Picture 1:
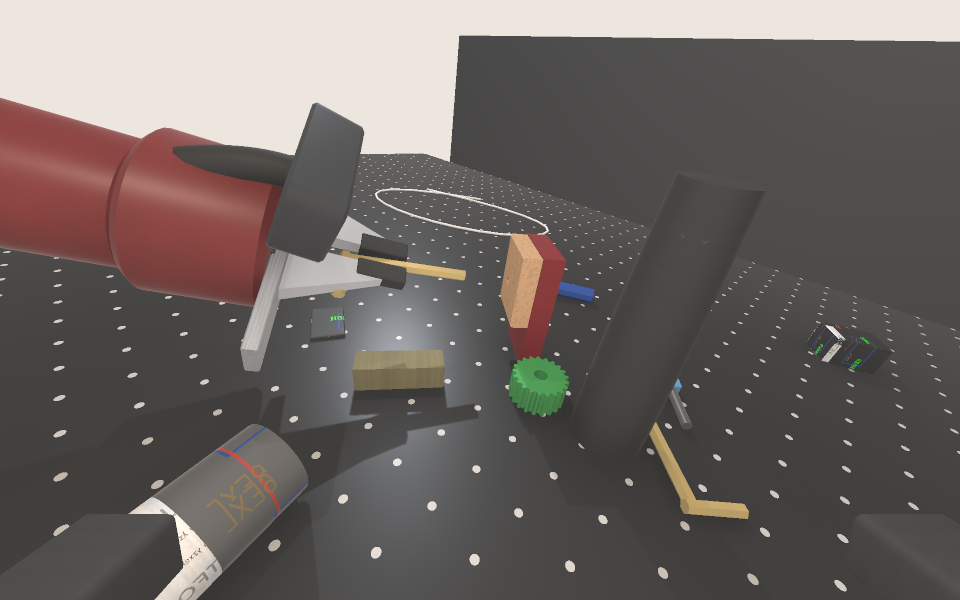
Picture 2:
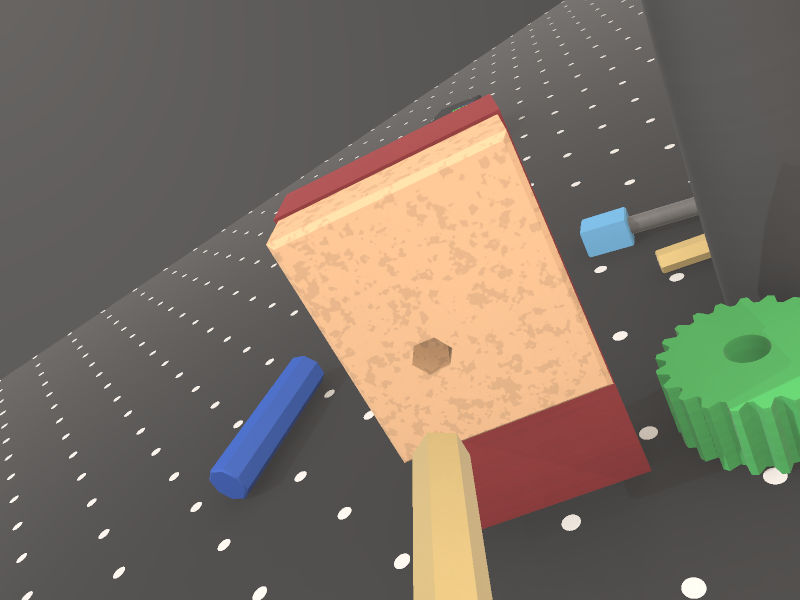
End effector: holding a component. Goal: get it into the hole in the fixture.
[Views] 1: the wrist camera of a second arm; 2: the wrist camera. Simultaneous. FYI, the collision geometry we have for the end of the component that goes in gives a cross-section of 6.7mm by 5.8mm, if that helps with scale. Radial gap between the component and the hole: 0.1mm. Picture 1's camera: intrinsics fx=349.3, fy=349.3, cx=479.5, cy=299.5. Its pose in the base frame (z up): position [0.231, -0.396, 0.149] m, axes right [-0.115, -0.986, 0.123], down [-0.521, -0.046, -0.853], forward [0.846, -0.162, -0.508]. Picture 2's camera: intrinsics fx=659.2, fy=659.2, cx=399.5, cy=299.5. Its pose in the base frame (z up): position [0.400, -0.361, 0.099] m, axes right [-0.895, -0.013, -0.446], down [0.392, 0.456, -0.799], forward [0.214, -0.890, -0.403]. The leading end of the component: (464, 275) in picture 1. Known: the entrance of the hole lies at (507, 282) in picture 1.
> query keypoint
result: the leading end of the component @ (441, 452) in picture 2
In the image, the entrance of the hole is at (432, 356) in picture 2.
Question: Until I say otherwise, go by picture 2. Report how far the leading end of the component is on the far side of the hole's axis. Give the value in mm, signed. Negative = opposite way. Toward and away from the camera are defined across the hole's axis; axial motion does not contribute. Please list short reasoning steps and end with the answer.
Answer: Picture 2: tip at (441, 452), hole at (432, 356)
Picture 1: tip at (464, 275), hole at (507, 282)
Let g be the gap along the axis, d the offset away from picture 2's camera, and s the offset to the right in picture 2
s ≈ 0.4 mm
In picture 2 it looks 11.2 mm out along the axis: 0.53 g + 0.85 d = 11.2
In picture 1 it looks 26.3 mm out along the axis: 0.97 g + 0.18 d - 0.15 s = 26.3
Solving: g = 28.0 mm, d = -4.3 mm
=> -4.3

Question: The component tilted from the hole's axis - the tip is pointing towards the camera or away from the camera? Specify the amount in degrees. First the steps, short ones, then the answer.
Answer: If it were straight, the component would be seen about 40° from end-on
It's seen about 32° from end-on
Its back end leans 40 - 32 = 8° towards the camera, so its tip points away from the camera
=> Away, 8°

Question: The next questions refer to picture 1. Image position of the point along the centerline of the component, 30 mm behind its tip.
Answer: (415, 268)

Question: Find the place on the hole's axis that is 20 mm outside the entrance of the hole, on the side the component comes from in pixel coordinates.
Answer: (476, 280)

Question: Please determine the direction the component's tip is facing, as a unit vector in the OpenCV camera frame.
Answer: [0.95, 0.12, 0.28]

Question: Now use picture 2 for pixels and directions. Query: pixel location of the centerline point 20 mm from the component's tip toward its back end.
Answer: (451, 577)

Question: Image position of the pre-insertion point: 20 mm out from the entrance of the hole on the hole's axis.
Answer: (436, 438)

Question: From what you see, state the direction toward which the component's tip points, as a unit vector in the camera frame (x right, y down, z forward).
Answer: [0.01, -0.33, 0.94]

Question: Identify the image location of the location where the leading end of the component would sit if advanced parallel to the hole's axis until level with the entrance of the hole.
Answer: (433, 332)

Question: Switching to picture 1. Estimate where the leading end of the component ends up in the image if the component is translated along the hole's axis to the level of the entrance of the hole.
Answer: (509, 278)

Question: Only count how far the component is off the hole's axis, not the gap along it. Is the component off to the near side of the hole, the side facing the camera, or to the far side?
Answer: near
